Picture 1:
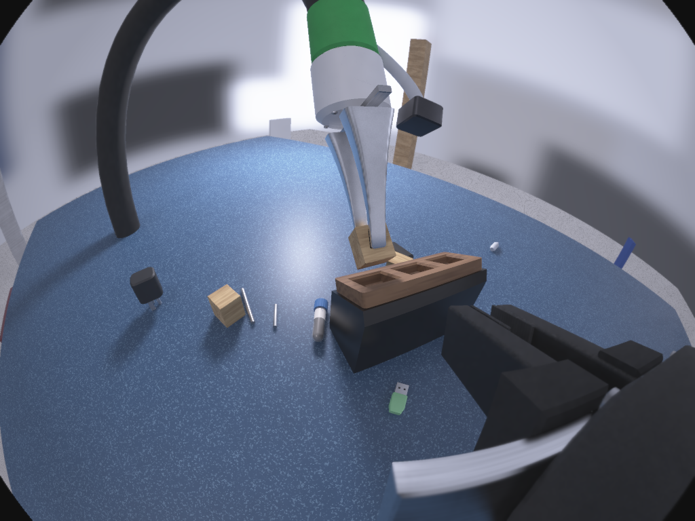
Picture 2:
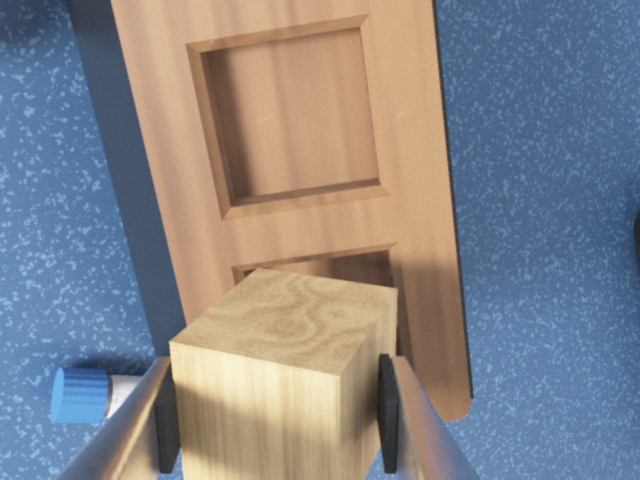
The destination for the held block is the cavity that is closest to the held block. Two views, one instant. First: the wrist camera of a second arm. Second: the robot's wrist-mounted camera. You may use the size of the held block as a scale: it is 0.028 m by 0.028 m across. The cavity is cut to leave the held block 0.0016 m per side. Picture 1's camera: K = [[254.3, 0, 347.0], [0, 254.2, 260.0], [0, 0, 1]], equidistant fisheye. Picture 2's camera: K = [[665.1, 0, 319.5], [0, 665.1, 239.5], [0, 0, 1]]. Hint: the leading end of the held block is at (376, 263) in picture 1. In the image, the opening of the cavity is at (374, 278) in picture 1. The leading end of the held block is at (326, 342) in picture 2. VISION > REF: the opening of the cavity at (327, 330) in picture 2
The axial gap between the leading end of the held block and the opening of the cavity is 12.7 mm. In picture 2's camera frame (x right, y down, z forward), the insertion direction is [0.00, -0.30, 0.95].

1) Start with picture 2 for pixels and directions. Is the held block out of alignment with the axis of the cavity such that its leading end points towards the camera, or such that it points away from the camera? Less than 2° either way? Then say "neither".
Towards
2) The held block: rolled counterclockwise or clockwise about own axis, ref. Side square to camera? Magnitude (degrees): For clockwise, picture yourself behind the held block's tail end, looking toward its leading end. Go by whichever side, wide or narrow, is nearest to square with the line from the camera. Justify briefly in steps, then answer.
Across its leading end, its midline runs from (263, 330) to (393, 355)
Square to the camera, that would run from (271, 300) to (382, 385)
So it's rolled about 32° counterclockwise
=> 32° counterclockwise
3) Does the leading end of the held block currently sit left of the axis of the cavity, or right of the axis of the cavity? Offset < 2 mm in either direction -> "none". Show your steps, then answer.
Leading end at (326, 342), cavity at (327, 330)
Gap along the axis ≈ 12.7 mm
Pushed straight in, it lands at (325, 315)
Its miss has a component of 0.9 px left
Scale that way ≈ 4.66 px/mm
Offset = 0.9 / 4.66 = 0.2 mm
=> none
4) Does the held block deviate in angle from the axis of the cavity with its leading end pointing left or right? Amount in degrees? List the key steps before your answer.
Leading end at (326, 342)
30 mm back along its center line: (257, 432)
If it were straight, that would be at (328, 430)
The difference has a component of 71.3 px left
At about 6.48 px/mm, that's 71.3 / 6.48 = 11.0 mm
Its tail end leans asin(11.0 / 30) = 22° that way, so its leading end points right
=> 22° right
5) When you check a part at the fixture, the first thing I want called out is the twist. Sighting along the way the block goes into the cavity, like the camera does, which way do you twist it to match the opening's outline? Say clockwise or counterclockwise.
counterclockwise
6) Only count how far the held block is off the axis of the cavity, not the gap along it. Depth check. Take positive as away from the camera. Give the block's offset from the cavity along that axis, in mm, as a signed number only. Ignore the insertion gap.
-3.5
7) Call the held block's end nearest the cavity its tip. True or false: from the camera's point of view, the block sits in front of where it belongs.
True
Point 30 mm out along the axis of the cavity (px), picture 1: (370, 244)
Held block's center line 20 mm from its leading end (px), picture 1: (369, 241)
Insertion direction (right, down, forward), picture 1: [0.12, 0.97, 0.19]
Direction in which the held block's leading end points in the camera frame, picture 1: [0.27, 0.95, -0.16]
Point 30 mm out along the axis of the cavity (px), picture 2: (328, 405)
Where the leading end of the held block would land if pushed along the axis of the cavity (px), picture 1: (377, 277)
